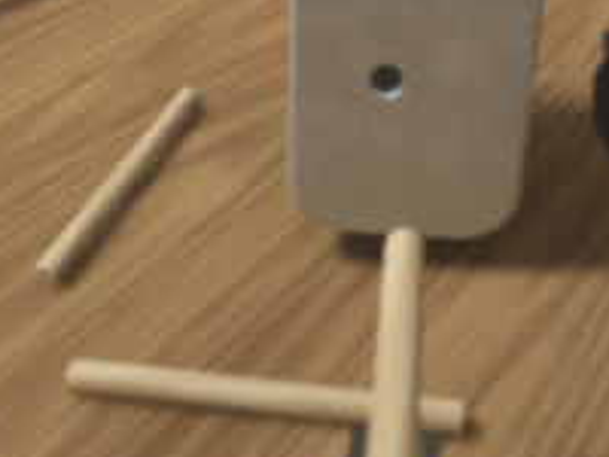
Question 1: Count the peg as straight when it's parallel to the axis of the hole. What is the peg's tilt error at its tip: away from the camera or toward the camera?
The tip is off by 8° away from the camera.
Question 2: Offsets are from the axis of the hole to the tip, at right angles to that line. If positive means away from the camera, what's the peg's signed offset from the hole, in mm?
-2.7 mm
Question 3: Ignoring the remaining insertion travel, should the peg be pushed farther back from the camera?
Yes.
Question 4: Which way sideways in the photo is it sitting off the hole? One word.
right
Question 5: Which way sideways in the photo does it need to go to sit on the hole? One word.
left
